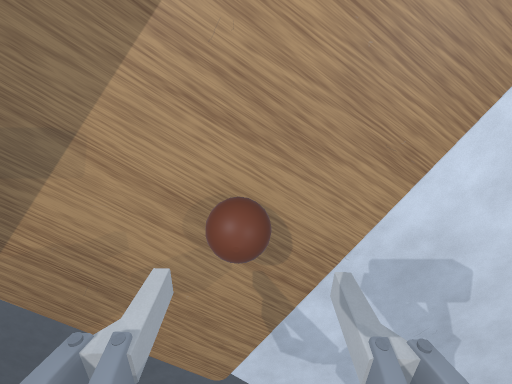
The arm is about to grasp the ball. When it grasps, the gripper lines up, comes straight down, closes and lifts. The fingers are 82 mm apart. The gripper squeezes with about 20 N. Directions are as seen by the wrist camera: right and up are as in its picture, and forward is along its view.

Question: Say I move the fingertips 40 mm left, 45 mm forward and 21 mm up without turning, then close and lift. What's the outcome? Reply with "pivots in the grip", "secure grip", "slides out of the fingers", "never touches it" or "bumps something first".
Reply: bumps something first
